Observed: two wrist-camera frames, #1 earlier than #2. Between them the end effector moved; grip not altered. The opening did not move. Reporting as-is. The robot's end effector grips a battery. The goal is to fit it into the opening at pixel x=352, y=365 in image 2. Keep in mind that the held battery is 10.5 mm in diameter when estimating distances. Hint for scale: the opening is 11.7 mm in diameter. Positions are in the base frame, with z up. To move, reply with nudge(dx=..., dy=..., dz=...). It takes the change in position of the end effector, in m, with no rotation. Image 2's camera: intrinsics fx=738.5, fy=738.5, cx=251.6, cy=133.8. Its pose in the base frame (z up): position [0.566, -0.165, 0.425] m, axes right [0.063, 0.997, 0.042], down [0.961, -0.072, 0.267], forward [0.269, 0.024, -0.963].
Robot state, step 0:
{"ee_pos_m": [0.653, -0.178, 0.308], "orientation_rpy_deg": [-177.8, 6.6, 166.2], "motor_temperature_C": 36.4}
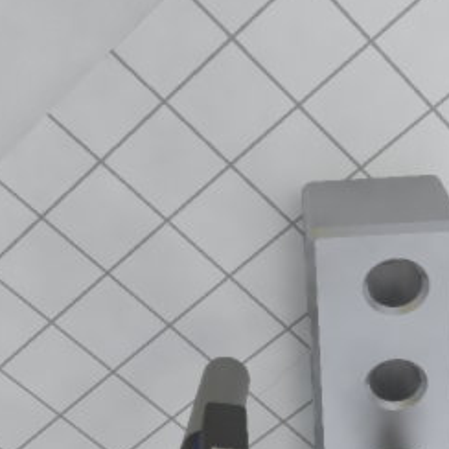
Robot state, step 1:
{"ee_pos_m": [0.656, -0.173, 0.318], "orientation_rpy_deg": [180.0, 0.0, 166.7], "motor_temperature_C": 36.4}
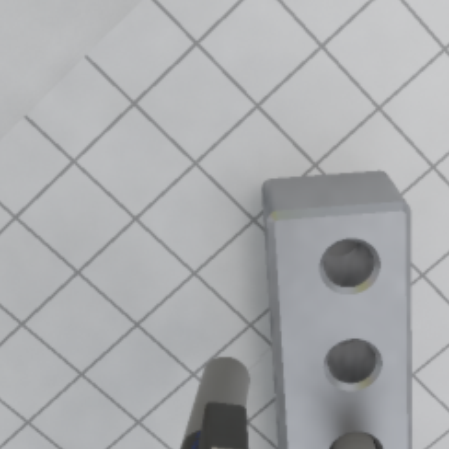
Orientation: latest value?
[180.0, 0.0, 166.7]
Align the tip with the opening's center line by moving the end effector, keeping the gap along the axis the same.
nudge(dx=0.007, dy=0.030, dz=0.000)
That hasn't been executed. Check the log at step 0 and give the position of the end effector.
[0.653, -0.178, 0.308]
